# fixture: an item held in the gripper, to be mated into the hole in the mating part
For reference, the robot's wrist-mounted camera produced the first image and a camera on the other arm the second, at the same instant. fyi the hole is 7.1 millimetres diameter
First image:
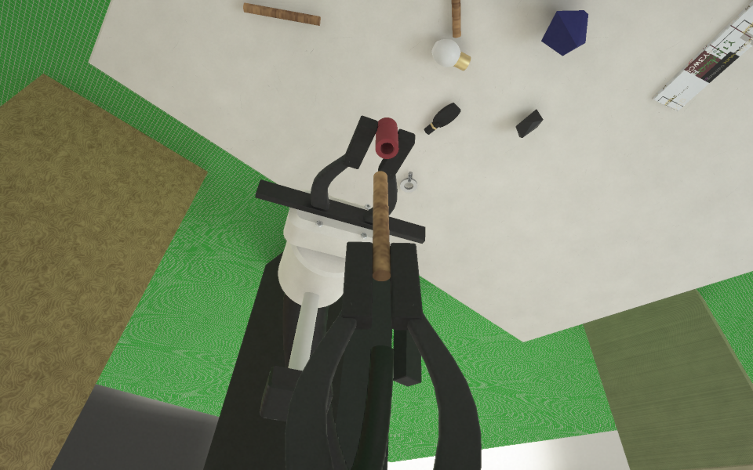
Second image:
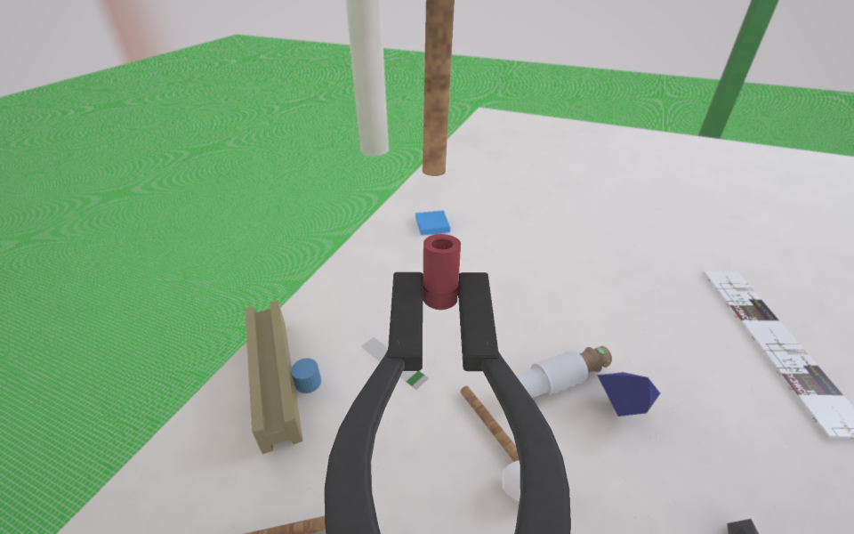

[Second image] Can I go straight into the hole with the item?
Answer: No. Move the item 3 mm right and 1 mm away from the camera. Then guide it straight in.
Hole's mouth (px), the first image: (387, 149)
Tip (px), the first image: (380, 176)
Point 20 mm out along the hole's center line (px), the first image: (387, 170)
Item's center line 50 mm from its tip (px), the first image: (381, 253)
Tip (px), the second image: (433, 171)
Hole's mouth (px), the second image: (442, 243)
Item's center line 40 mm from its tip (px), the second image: (439, 16)
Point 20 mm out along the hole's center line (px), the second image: (444, 186)
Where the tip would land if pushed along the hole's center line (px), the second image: (432, 244)
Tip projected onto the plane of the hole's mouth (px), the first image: (380, 148)
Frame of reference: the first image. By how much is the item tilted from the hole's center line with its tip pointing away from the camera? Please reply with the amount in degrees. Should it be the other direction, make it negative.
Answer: -1
